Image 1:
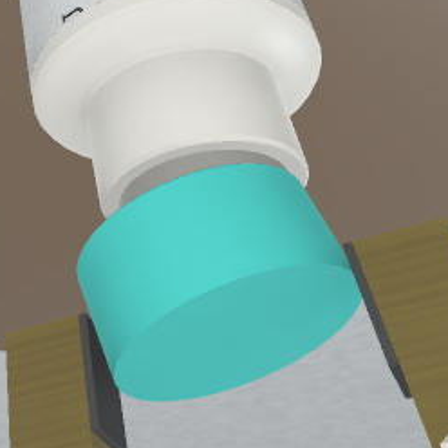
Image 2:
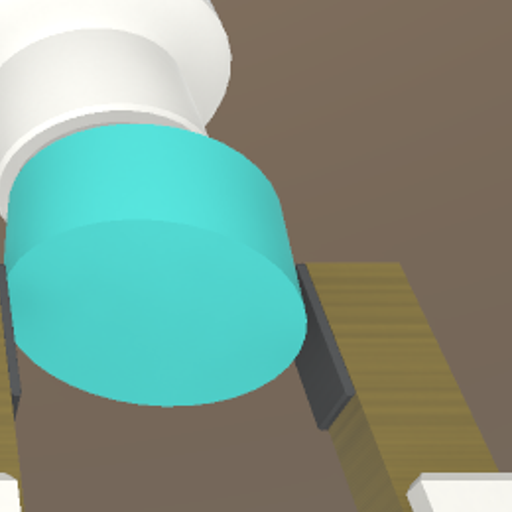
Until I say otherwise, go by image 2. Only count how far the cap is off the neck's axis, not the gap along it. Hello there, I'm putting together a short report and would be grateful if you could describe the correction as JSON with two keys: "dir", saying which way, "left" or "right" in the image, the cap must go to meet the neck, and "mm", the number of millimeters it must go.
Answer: {"dir": "left", "mm": 3.4}
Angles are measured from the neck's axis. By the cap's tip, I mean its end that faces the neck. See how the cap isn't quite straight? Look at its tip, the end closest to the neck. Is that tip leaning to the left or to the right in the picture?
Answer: Right
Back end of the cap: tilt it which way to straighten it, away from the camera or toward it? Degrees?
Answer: Away from the camera, 5°
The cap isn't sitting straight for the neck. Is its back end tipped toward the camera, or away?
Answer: Toward
